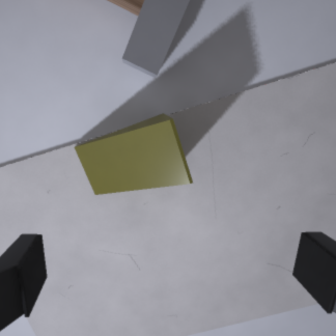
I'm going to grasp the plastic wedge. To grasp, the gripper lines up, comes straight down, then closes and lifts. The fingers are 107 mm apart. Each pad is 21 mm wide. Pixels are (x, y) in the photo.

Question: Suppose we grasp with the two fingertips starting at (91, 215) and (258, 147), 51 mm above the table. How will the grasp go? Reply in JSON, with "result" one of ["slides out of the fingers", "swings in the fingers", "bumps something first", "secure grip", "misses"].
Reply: {"result": "misses"}
